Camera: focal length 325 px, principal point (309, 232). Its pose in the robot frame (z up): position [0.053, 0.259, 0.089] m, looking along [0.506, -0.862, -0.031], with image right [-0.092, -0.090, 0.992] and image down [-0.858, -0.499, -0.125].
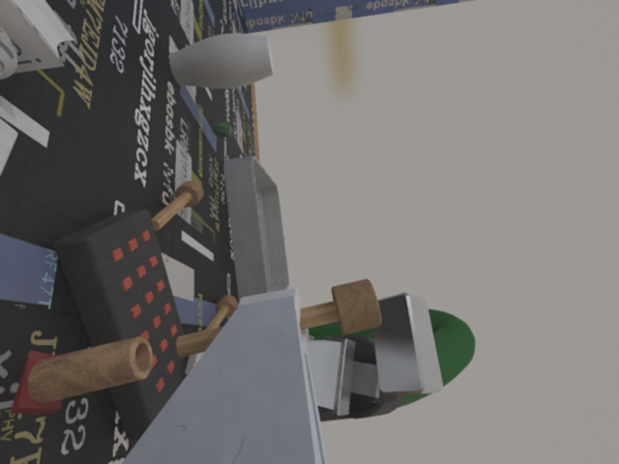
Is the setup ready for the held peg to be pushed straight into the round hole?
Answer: Yes. It's lined up and straight, so guide it straight in.

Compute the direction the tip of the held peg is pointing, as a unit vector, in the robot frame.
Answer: [-0.11, -0.01, -0.99]

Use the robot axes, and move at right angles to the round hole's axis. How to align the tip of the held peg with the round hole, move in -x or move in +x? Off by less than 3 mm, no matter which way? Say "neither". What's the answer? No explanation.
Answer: neither

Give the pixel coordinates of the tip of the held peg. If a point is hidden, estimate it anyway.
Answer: (179, 347)

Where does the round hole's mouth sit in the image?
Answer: (142, 356)

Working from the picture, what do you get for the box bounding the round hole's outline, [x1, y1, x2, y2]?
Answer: [135, 342, 150, 371]

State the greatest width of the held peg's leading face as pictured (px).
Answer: 21 px

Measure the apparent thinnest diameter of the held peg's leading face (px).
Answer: 9 px

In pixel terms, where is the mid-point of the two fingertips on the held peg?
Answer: (275, 315)

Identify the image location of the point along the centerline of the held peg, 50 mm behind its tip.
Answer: (337, 310)

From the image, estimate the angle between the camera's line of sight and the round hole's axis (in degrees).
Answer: 62 degrees

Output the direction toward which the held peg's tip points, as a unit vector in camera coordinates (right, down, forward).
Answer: [-0.98, 0.22, -0.02]

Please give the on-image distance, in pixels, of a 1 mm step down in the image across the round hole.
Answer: 3.4

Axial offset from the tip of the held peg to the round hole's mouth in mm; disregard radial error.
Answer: 11.3 mm

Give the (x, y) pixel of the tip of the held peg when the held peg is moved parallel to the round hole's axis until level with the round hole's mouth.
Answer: (143, 355)
